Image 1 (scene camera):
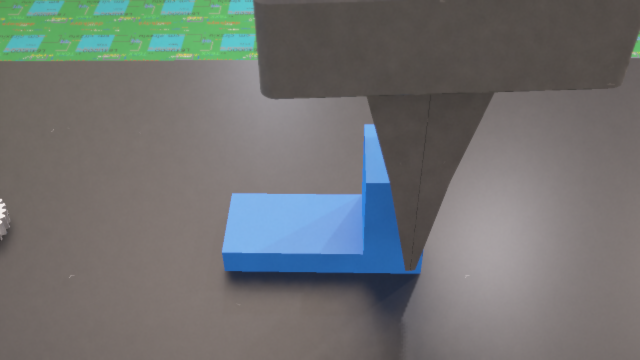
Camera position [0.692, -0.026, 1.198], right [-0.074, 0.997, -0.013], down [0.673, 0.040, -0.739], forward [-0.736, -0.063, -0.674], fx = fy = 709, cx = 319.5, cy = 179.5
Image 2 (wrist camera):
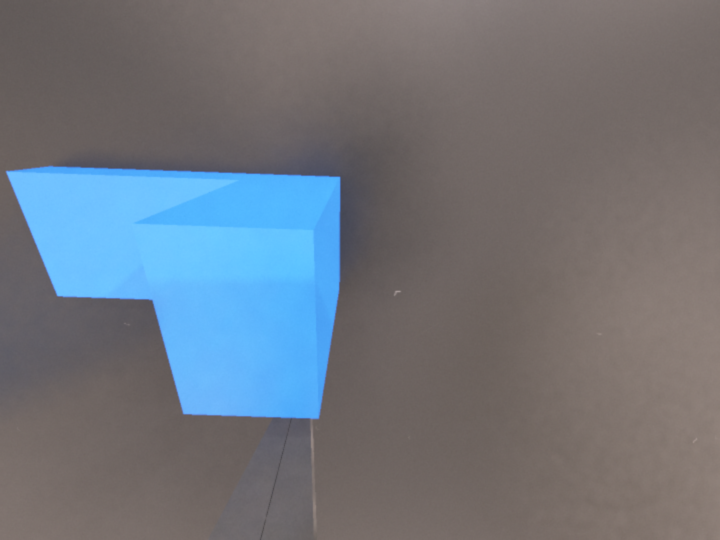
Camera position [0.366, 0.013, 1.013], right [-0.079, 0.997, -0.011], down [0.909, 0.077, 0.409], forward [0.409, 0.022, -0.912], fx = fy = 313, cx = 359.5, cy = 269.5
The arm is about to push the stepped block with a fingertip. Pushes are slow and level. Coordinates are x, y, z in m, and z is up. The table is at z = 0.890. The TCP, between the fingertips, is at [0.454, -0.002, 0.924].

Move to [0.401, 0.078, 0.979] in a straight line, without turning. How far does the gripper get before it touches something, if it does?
All the way
